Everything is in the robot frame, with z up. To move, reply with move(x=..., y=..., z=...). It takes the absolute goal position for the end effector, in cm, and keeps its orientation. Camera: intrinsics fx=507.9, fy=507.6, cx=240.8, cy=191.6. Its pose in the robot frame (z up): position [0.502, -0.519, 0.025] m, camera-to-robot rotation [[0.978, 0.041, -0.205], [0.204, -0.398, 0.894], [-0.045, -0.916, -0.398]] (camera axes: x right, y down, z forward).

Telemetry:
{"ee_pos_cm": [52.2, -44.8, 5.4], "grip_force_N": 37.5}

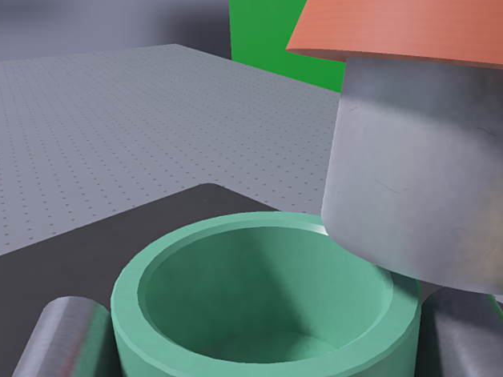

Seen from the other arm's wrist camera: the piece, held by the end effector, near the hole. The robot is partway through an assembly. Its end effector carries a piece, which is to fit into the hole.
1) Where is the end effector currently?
[52.2, -44.8, 5.4]
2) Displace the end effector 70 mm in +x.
move(x=59.2, y=-44.8, z=5.4)
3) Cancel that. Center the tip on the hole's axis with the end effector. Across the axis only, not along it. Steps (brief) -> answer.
Now at [52.2, -44.8, 5.4]
Move by [-2.1, -0.4, 0.0]
x: 52.2 - 2.1 = 50.1
y: -44.8 - 0.4 = -45.2
z: 5.4 + 0.0 = 5.4
Answer: move(x=50.1, y=-45.2, z=5.4)
